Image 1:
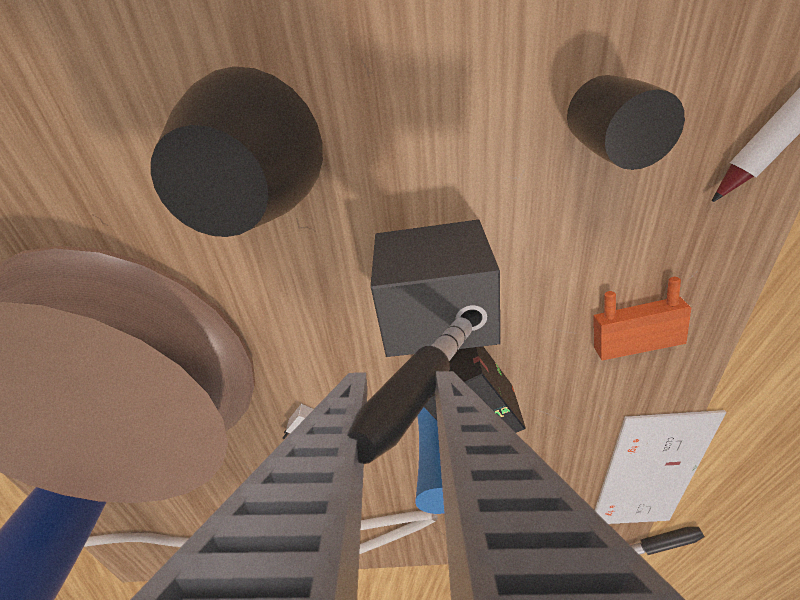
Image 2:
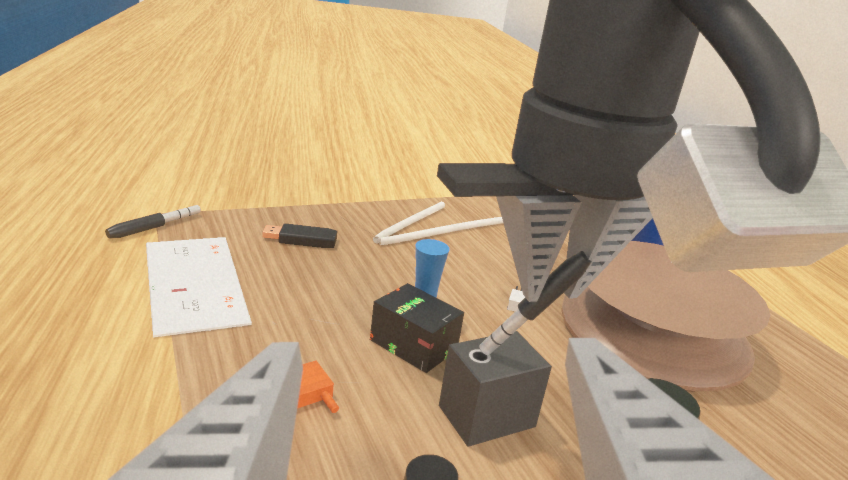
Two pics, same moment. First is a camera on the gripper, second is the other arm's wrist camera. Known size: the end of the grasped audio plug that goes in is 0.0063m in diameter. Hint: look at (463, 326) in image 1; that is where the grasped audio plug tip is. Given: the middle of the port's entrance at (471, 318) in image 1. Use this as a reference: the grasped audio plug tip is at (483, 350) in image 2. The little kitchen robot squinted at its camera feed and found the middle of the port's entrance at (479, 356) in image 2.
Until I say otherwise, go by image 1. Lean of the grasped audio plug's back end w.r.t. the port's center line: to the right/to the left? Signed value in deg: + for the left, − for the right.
19
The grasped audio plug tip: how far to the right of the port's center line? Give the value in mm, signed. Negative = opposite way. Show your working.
Leading end at (463, 326), port at (471, 318)
Gap along the axis ≈ 1.3 mm
Pushed straight in, it lands at (462, 323)
Its miss has a component of 9.7 px to the left
Scale that way ≈ 3.17 px/mm
Offset = 9.7 / 3.17 = 3.1 mm
So: -3.1
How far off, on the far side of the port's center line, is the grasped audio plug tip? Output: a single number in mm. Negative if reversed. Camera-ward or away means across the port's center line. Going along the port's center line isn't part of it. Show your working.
Image 1: leading end at (463, 326), port at (471, 318)
Image 2: leading end at (483, 350), port at (479, 356)
Let g be the gap along the axis, d the offset away from image 1's camera, and s the offset to the right in image 1
s ≈ -3.1 mm
In image 1 it looks 1.9 mm out along the axis: 0.62 g + 0.78 d + 0.01 s = 1.9
In image 2 it looks 1.1 mm across the axis (right is positive): -0.7 d - 0.71 s = 1.1
Solving: g = 1.1 mm, d = 1.6 mm
So: 1.6
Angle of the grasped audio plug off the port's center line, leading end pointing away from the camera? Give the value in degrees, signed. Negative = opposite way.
24
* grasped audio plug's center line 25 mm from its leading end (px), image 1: (437, 356)
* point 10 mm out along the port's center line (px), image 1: (476, 338)
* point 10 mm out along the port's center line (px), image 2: (483, 338)
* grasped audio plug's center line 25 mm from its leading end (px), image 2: (518, 318)
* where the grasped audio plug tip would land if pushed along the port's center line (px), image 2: (483, 352)
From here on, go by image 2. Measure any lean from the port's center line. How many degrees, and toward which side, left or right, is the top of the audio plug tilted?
30 degrees, right
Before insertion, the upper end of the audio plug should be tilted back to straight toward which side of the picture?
Left
